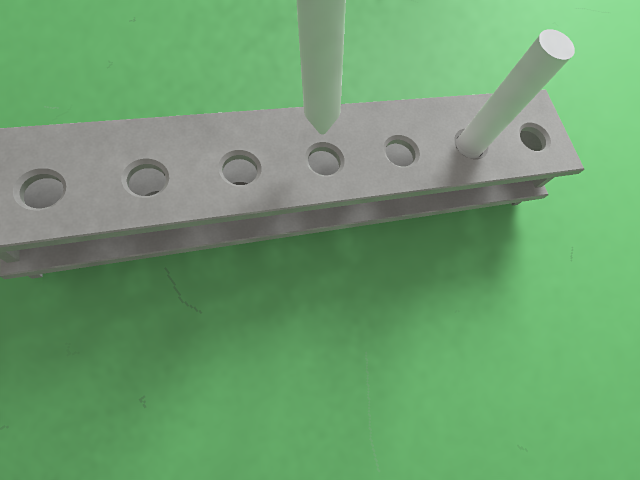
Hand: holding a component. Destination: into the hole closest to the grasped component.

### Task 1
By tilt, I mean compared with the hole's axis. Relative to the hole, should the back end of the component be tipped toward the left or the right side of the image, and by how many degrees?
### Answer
Toward the right side, 10 degrees
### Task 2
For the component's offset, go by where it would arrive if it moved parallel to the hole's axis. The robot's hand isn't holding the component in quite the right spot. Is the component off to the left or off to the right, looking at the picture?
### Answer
It's off to the left.
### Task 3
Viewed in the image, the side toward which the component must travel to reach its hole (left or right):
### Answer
Right
